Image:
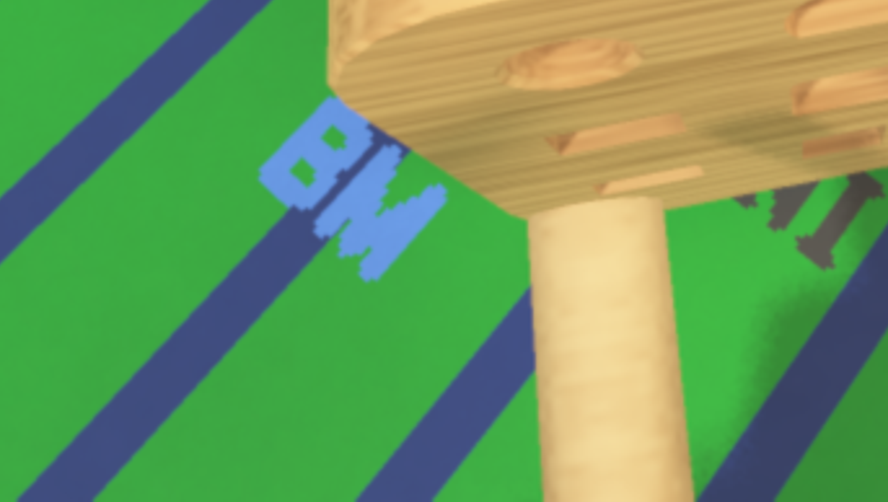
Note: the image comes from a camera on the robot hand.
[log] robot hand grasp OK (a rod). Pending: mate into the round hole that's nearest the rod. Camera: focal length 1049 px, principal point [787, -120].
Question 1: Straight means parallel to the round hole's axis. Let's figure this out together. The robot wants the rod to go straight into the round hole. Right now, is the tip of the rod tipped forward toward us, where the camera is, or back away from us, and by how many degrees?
Forward toward us, 3 degrees.

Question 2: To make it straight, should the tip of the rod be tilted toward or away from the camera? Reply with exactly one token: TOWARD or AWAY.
AWAY

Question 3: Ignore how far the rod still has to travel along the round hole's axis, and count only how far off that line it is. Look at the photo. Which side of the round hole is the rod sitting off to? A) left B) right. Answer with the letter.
B
